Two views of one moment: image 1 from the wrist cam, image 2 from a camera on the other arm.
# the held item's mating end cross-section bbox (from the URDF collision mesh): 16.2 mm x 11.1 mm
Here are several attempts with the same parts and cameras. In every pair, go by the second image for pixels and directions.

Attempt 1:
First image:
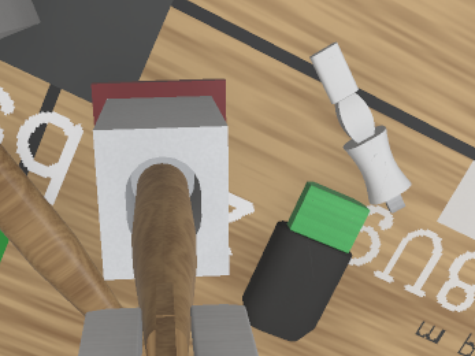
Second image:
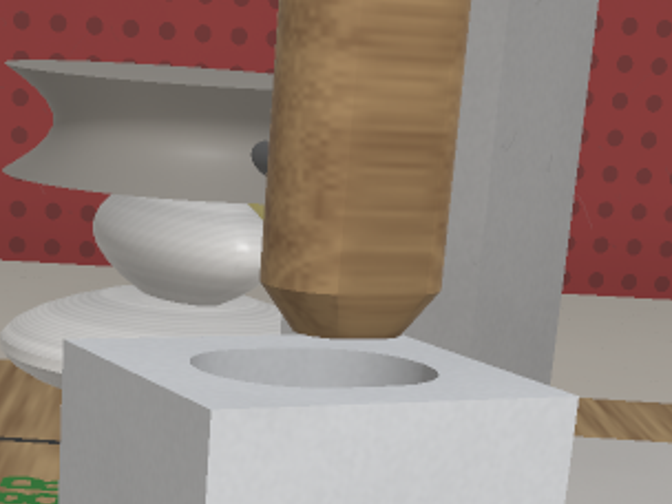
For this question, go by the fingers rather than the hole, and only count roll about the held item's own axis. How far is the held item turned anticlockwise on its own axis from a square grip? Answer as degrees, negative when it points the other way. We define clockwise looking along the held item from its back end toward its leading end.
0
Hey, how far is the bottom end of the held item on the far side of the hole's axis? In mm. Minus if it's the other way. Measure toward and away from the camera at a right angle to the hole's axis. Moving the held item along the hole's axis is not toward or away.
2
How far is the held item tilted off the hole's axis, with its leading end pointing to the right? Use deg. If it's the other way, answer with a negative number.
0
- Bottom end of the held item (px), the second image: (346, 332)
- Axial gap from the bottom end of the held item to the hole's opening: 3 mm

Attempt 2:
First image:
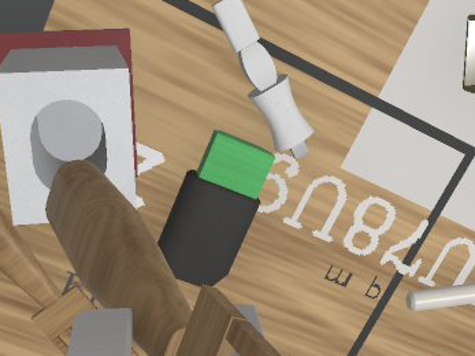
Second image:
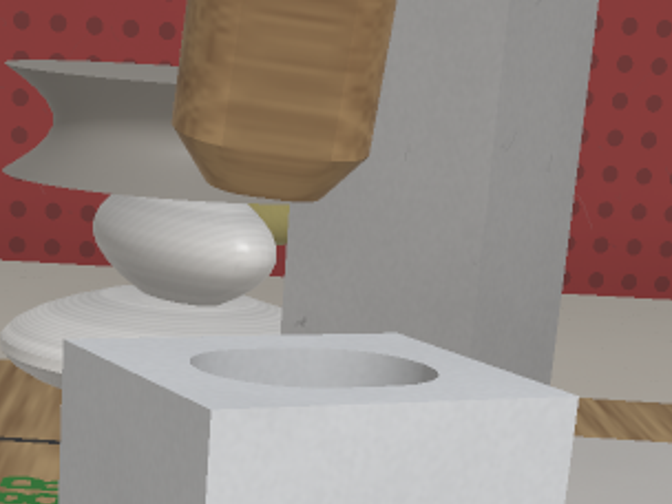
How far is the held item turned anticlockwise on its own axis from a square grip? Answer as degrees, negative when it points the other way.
-22
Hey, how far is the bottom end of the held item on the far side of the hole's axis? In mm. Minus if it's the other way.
-3
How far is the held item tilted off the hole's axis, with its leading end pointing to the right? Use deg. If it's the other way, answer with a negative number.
-5
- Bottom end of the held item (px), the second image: (263, 187)
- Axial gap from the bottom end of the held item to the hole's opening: 15 mm

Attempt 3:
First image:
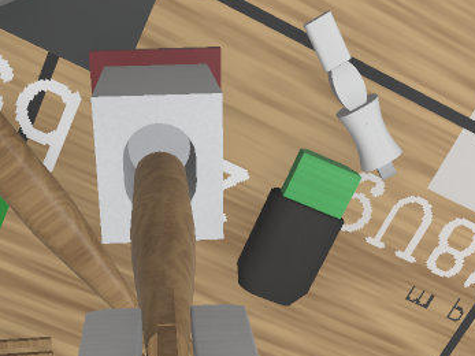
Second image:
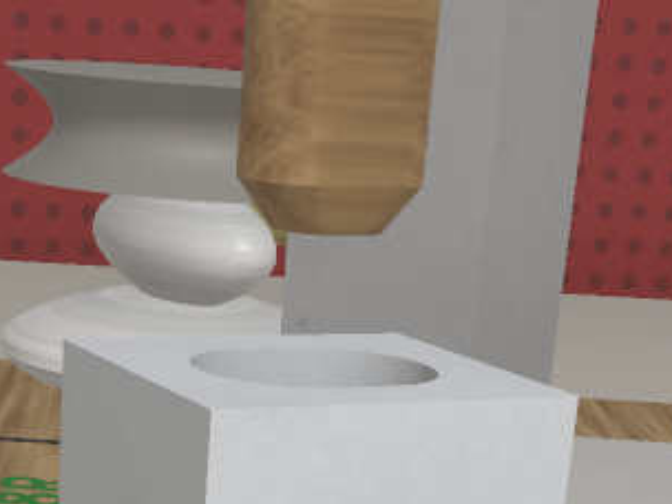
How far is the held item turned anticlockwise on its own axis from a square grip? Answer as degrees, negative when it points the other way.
0
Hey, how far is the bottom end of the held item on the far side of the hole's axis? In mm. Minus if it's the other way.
0
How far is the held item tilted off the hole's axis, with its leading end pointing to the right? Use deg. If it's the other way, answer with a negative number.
0
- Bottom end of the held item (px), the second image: (325, 229)
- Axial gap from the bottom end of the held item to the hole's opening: 11 mm

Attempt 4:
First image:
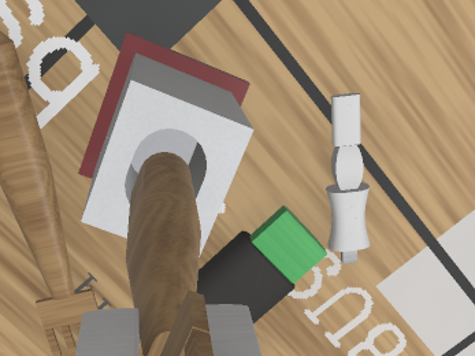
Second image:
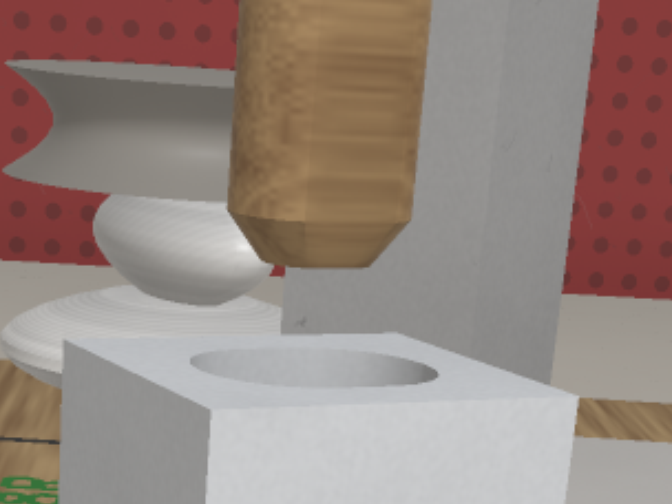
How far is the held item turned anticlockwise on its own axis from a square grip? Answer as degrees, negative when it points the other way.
-23
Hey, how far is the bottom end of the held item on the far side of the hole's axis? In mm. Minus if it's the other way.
1
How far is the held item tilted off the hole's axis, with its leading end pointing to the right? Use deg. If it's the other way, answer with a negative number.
0
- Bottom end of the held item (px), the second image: (315, 262)
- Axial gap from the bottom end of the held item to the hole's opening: 9 mm
